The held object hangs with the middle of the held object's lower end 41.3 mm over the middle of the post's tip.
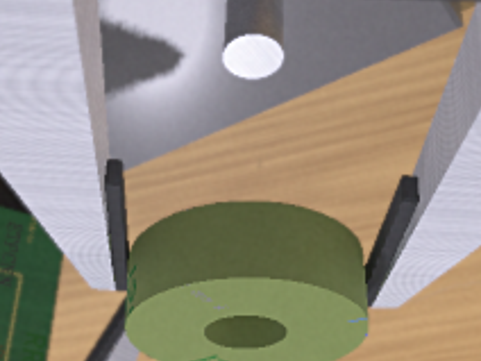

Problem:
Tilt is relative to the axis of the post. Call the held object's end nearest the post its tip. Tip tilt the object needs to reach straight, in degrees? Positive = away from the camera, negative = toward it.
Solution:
+5°

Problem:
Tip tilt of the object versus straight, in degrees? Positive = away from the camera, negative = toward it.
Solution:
-5°
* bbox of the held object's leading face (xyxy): [128, 199, 363, 309]
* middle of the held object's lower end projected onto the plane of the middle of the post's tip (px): (250, 69)
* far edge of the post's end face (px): (252, 78)
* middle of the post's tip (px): (253, 57)
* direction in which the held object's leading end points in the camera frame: [0.05, -0.89, 0.45]

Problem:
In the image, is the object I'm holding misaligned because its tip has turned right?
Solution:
No

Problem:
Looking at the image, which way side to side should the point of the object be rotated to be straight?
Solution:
Right
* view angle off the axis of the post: 45 degrees
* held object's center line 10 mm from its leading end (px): (245, 318)
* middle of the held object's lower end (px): (244, 260)

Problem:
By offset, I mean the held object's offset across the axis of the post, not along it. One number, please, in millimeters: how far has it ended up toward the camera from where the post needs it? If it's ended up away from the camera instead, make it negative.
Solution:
-3 mm

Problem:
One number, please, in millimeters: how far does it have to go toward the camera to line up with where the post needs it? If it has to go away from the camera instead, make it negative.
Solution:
+3 mm
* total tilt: 5 degrees
